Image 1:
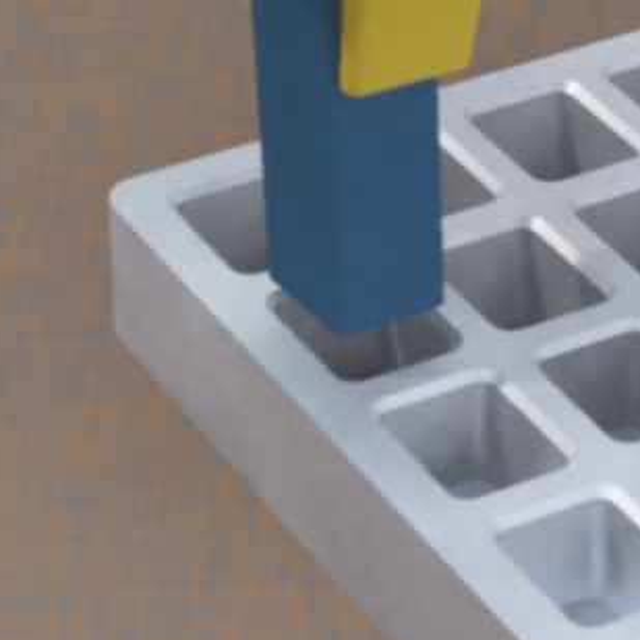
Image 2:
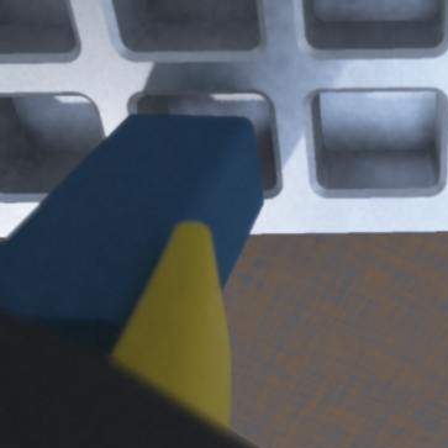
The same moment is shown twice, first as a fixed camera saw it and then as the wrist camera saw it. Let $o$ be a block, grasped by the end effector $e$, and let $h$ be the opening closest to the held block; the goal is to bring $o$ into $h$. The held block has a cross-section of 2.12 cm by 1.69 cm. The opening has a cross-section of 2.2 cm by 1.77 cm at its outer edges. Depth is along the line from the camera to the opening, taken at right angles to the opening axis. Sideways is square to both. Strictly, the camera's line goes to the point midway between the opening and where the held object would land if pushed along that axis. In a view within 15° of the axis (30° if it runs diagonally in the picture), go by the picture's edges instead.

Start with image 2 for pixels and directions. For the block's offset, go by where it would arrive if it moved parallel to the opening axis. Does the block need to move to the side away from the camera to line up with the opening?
No

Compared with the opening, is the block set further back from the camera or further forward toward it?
Further back

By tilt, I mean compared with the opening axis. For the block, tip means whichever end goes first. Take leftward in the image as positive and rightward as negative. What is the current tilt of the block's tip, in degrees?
-5°

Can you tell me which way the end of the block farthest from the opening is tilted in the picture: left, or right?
Left

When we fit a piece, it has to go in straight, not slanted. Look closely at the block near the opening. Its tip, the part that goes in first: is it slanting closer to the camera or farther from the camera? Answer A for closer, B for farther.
A

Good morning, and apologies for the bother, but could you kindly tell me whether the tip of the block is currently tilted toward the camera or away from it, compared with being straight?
Toward

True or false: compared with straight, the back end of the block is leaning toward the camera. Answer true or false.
false
